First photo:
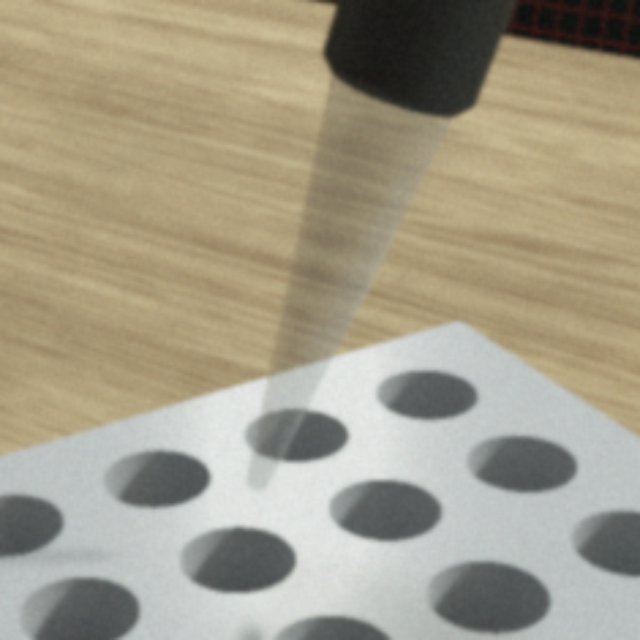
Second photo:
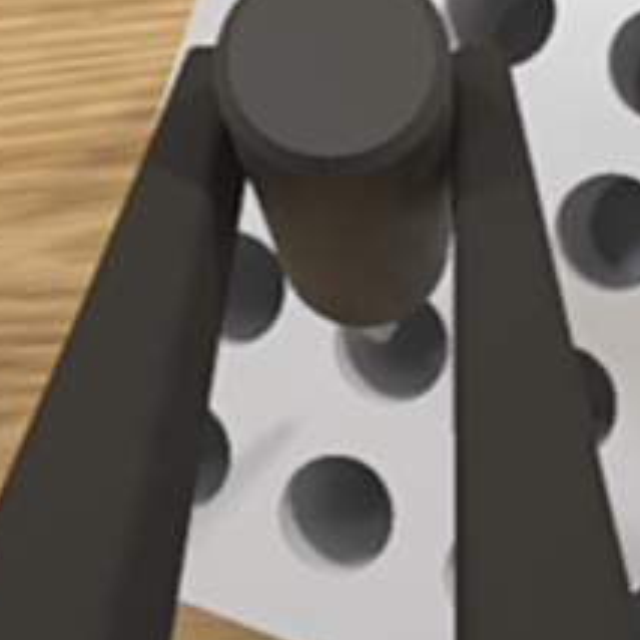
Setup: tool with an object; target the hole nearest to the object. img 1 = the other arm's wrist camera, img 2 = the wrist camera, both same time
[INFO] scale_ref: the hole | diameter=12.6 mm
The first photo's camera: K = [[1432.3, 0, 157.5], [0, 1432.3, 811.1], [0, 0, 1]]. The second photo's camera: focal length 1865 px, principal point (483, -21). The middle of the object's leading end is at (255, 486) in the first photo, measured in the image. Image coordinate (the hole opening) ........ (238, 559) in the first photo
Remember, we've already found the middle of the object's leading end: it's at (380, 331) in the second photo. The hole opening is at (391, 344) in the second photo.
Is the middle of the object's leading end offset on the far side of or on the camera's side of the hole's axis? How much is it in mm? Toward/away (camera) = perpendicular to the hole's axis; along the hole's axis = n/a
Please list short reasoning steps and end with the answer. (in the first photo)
The first photo: tip at (255, 486), hole at (238, 559)
The second photo: tip at (380, 331), hole at (391, 344)
Let g be the gap along the axis, d the offset away from the first photo's camera, and s the offset to the right in the first photo
s ≈ 1.8 mm
In the first photo it looks 7.4 mm out along the axis: 0.82 g + 0.57 d = 7.4
In the second photo it looks -1.7 mm across the axis (down is positive): -0.94 d - 0.34 s = -1.7
Solving: g = 8.2 mm, d = 1.2 mm
=> Far side, 1.2 mm
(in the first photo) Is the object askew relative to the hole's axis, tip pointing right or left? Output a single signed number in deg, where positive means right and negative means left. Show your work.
Tip at (255, 486)
30 mm back along its center line: (358, 194)
If it were straight, that would be at (259, 189)
The difference has a component of 100.1 px right
At about 11.3 px/mm, that's 100.1 / 11.3 = 8.9 mm
Its tail end leans asin(8.9 / 30) = 17° that way, so its tip points left
=> -17
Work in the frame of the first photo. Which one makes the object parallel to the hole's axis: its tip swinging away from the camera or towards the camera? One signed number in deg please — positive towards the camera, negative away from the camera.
-4
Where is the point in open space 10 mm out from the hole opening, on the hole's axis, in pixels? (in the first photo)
(238, 476)
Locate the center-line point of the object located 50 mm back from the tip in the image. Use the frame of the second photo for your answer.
(359, 214)
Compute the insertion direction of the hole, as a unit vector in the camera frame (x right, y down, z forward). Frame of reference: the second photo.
[0.16, 0.11, 0.98]
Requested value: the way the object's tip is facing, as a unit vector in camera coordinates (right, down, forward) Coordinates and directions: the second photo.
[-0.02, 0.36, 0.93]
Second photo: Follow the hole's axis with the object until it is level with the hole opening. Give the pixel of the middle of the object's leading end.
(396, 325)
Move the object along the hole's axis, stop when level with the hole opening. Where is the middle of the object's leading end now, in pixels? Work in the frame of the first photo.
(254, 553)
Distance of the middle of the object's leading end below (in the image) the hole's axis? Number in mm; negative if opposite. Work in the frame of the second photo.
-2.0
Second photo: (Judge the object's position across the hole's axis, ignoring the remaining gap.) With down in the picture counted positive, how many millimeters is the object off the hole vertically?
-2.0 mm
